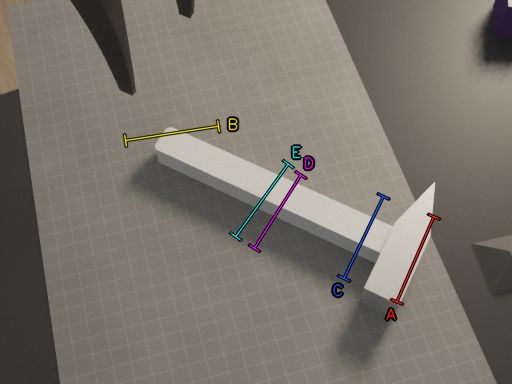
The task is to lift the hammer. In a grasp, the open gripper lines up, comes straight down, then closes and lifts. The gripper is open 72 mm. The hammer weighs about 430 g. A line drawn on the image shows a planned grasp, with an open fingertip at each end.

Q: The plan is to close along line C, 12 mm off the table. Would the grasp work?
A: Yes

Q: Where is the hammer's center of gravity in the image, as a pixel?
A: (385, 248)
